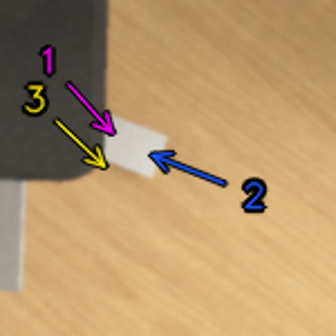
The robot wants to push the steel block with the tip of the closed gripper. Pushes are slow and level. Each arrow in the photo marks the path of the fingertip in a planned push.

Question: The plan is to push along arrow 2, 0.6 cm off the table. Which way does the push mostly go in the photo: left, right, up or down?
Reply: left

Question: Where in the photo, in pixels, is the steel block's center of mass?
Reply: (123, 143)

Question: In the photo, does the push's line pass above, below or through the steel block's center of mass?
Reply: Through it

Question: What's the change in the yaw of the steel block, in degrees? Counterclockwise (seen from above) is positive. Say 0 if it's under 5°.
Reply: 0
